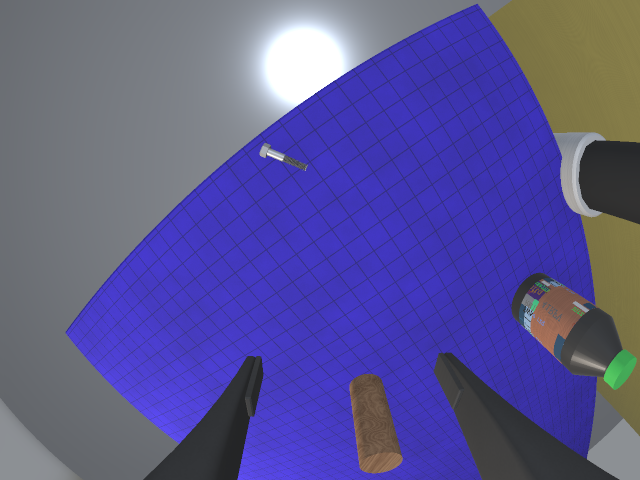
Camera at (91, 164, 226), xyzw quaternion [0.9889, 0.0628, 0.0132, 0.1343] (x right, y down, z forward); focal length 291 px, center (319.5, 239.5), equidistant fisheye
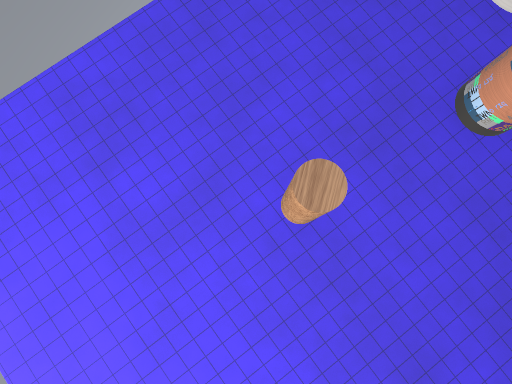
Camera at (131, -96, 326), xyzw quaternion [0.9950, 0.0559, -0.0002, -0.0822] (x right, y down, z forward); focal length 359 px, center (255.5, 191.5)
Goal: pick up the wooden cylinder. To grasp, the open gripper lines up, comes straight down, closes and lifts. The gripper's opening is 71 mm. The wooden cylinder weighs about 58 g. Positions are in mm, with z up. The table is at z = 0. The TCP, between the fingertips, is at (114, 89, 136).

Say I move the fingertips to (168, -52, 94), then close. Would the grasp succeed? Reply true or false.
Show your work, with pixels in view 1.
Open fingertips: (335, 462) and (419, 455)
Their height above the table: 94 mm
Way in: clear.
The fingers overlap it by 5 mm from their tips.
Width at the pads: 35 mm
Once gripped, the pads press on it head-on.
Weight: about 58 g
Center of mass: (372, 420), 2 mm horizontally from the middle of where it's gripped
The pads can hold that.
Answer: true

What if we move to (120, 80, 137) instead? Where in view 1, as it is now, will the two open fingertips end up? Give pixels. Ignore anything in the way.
(274, 384) and (439, 378)

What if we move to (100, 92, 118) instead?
(239, 330) and (396, 332)

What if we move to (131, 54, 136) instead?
(296, 423) and (440, 415)

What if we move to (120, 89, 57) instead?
(291, 286) and (400, 286)
